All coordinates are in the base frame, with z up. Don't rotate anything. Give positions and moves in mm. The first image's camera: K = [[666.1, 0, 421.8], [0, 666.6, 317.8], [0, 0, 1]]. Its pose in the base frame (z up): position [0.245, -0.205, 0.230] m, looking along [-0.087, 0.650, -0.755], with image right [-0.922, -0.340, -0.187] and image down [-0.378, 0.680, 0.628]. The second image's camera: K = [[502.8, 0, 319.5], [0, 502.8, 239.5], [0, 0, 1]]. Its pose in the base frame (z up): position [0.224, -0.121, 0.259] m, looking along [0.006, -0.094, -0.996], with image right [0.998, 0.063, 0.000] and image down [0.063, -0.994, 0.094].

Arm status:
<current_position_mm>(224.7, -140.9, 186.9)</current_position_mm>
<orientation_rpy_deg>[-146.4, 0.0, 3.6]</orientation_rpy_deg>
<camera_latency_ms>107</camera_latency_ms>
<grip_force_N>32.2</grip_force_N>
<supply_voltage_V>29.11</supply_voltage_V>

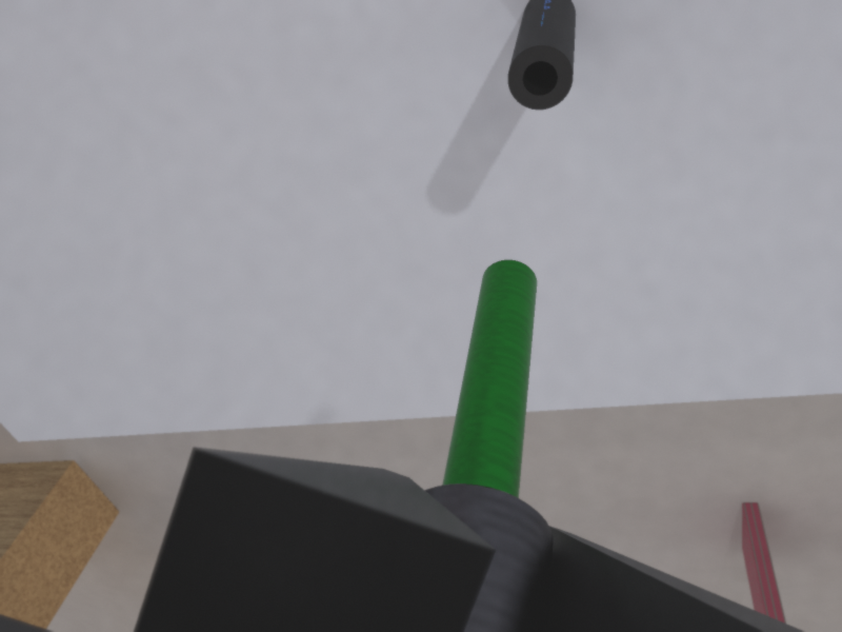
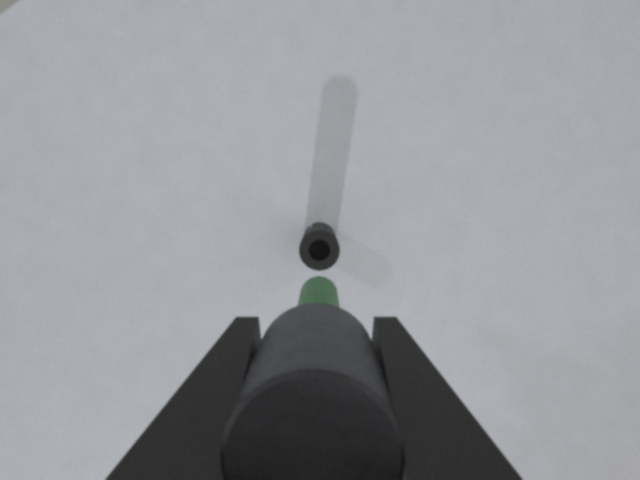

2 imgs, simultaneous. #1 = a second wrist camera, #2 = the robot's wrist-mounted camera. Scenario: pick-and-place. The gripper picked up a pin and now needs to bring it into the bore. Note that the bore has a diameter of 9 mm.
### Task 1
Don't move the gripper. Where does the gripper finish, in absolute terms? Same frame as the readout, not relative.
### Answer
(224.7, -140.9, 186.9)
